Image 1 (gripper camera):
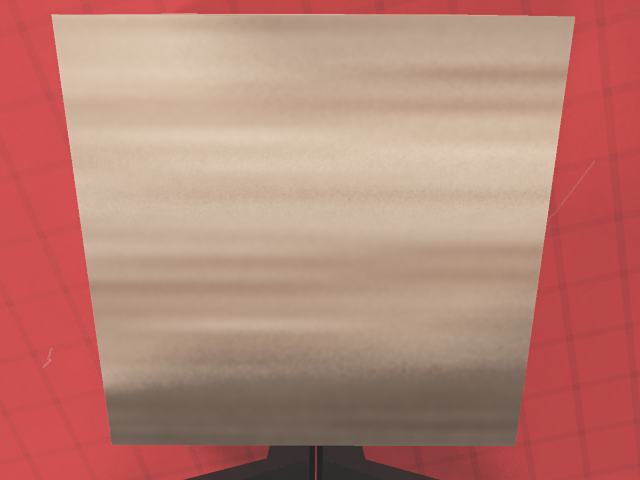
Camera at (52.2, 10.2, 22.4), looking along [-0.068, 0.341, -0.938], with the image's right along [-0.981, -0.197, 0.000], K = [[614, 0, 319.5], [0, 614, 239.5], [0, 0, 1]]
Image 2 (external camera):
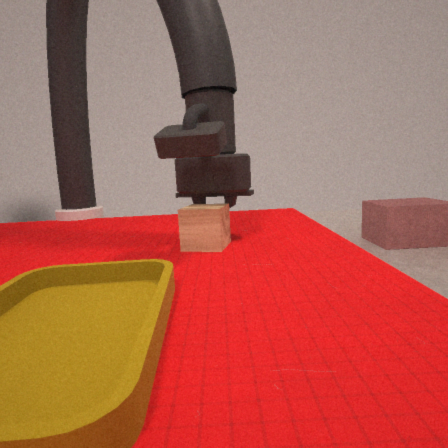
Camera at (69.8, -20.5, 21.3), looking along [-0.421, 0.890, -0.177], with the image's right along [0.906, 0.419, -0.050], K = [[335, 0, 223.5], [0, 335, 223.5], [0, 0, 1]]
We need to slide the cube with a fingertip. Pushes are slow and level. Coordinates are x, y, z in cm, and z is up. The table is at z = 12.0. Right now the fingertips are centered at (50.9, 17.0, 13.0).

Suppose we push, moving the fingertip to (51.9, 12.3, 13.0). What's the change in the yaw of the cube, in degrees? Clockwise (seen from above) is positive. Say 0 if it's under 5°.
0
